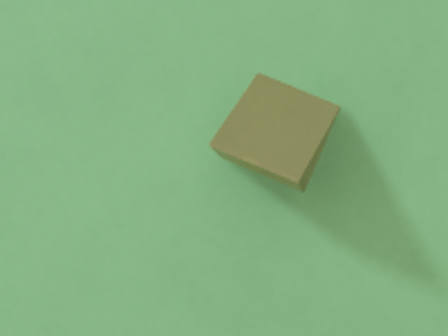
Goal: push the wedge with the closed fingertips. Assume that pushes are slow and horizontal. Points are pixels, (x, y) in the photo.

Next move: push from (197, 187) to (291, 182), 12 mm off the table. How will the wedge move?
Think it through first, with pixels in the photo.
In the photo, it goes mostly right.
The center of mass is at (273, 140).
The push's line passes below the center of mass.
Pushing right, below the center of mass, turns it counterclockwise.
Answer: It slides, and turns counterclockwise by about 20° (seen from above).
